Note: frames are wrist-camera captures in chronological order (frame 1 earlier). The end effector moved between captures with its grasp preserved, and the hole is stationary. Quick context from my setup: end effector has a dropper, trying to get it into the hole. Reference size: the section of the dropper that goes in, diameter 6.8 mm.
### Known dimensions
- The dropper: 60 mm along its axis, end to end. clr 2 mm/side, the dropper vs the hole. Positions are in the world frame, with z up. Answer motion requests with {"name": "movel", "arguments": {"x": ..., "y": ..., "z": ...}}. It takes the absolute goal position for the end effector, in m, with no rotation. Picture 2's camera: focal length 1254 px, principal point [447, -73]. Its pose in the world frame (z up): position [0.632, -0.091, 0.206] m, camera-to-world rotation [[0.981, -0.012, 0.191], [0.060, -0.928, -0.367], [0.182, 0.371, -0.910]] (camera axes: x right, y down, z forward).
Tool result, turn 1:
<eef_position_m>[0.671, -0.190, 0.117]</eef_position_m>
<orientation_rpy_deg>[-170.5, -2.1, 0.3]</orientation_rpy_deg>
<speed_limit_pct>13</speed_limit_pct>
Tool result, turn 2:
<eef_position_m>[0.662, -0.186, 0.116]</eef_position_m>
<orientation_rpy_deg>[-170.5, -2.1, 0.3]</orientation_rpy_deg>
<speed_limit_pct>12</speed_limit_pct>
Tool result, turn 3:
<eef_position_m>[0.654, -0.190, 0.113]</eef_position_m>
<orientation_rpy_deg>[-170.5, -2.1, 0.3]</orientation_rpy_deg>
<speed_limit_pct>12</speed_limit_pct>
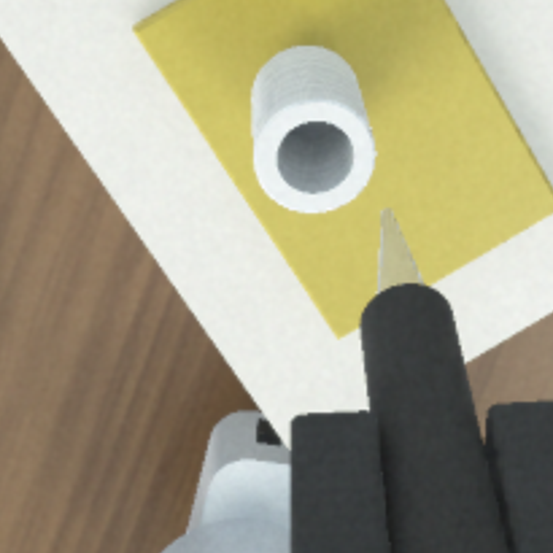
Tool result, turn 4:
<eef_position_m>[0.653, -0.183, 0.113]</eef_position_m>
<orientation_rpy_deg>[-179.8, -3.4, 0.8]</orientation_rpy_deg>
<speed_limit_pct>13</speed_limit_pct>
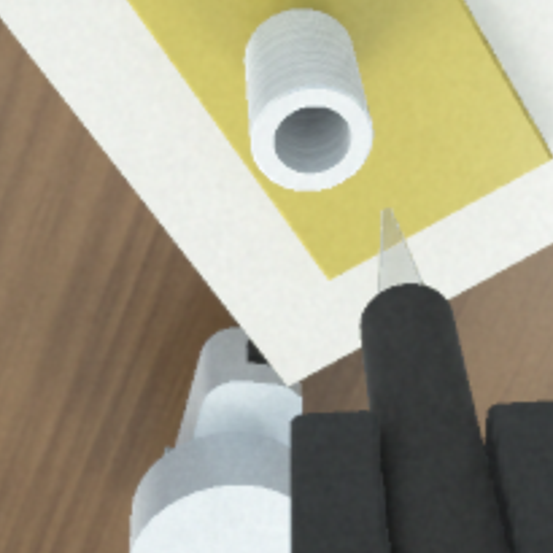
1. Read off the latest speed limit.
13%

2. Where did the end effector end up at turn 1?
[0.671, -0.190, 0.117]

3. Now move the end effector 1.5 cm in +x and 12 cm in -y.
{"name": "movel", "arguments": {"x": 0.668, "y": -0.303, "z": 0.113}}
